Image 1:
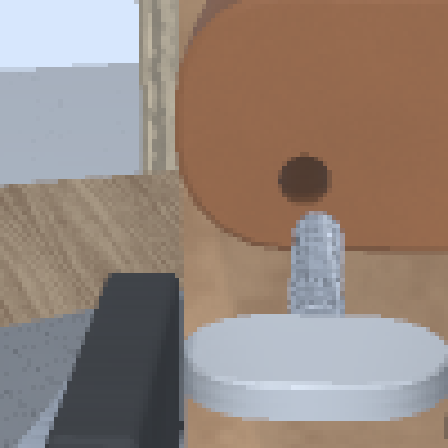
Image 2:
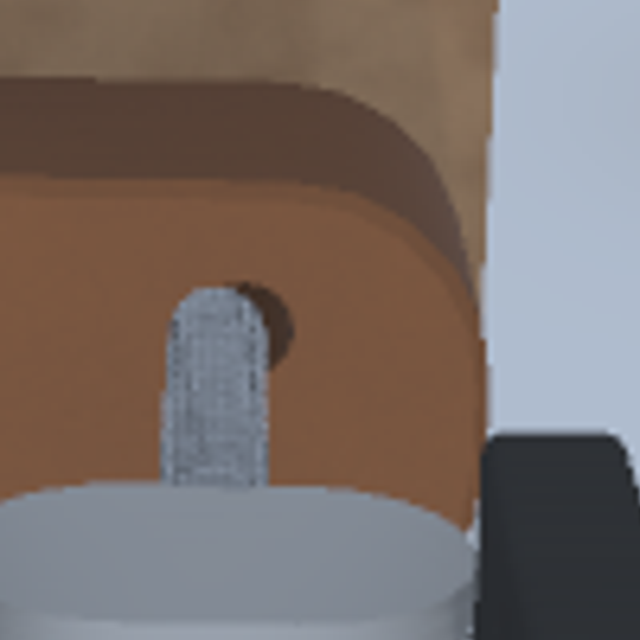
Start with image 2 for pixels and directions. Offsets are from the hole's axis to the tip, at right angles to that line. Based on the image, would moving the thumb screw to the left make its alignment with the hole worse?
Yes
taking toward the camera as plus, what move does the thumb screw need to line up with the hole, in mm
-2.9 mm
